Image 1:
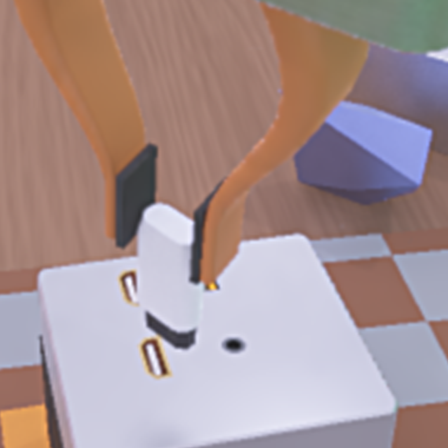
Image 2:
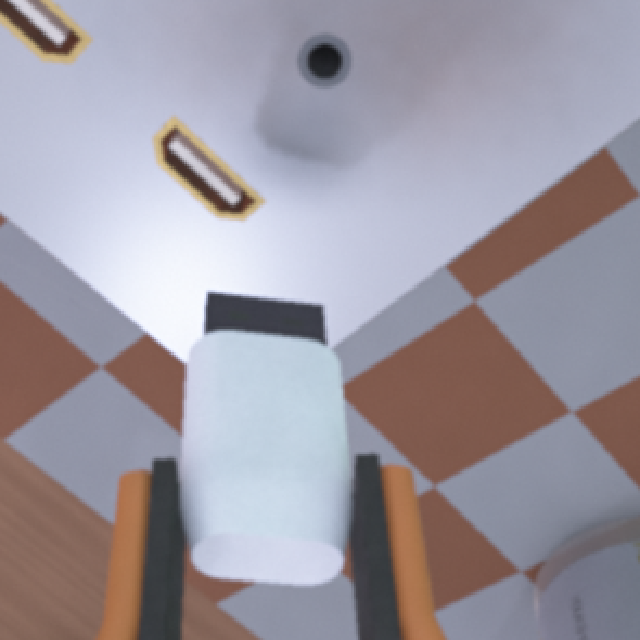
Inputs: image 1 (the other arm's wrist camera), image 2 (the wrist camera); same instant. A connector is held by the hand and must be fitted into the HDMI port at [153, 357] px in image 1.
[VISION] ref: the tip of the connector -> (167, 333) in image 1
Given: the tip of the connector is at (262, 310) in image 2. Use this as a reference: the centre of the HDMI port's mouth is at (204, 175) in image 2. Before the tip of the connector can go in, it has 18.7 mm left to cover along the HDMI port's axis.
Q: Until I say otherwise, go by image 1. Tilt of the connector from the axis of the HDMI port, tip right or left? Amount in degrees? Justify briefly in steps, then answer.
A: Tip at (167, 333)
30 mm back along its center line: (171, 246)
If it were straight, that would be at (167, 233)
The difference has a component of 3.9 px right
At about 4.48 px/mm, that's 3.9 / 4.48 = 0.9 mm
Its tail end leans asin(0.9 / 30) = 2° that way, so its tip points left
=> Left, 2°
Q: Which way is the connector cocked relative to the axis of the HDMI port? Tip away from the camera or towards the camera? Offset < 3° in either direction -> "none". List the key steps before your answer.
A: Tip at (167, 333)
30 mm back along its center line: (171, 246)
If it were straight, that would be at (167, 233)
The difference has a component of 11.9 px towards the camera
At about 2.7 px/mm, that's 11.9 / 2.7 = 4.4 mm
Its tail end leans asin(4.4 / 30) = 8° that way, so its tip points away from the camera
=> Away
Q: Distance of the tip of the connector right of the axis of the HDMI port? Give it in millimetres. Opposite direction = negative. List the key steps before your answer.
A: Tip at (167, 333), HDMI port at (153, 357)
Gap along the axis ≈ 18.7 mm
Pushed straight in, it lands at (167, 389)
Its miss has a component of 13.4 px right
Scale that way ≈ 3.95 px/mm
Offset = 13.4 / 3.95 = 3.4 mm
=> +3.4
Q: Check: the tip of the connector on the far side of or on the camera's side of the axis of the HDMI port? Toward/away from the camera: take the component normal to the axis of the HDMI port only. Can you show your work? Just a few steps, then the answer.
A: Image 1: tip at (167, 333), HDMI port at (153, 357)
Image 2: tip at (262, 310), HDMI port at (204, 175)
Let g be the gap along the axis, d the offset away from image 1's camera, and s the offset to the right in image 1
s ≈ 3.4 mm
In image 1 it looks 5.7 mm out along the axis: 0.73 g + 0.68 d - 0.01 s = 5.7
In image 2 it looks 12.9 mm out along the axis: 0.46 g - 0.56 d - 0.69 s = 12.9
Solving: g = 18.8 mm, d = -11.8 mm
=> Camera's side
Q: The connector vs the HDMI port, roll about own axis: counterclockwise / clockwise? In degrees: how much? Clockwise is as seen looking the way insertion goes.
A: Counterclockwise, 35°
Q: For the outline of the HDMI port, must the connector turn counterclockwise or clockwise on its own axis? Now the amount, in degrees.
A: Clockwise, 35°
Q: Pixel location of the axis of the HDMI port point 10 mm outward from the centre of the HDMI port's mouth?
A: (153, 328)
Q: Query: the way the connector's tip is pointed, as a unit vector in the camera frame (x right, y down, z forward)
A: [-0.03, 0.72, 0.69]
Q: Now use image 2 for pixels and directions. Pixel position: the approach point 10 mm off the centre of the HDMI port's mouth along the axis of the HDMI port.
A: (193, 212)
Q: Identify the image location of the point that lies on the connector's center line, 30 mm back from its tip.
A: (266, 503)
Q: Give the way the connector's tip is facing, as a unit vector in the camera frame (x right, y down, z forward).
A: [-0.02, -0.72, 0.69]
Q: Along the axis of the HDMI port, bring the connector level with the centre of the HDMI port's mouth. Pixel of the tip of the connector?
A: (275, 233)
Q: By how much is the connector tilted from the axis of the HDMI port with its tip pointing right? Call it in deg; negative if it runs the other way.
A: -7
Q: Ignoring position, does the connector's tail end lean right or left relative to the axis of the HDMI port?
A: Right
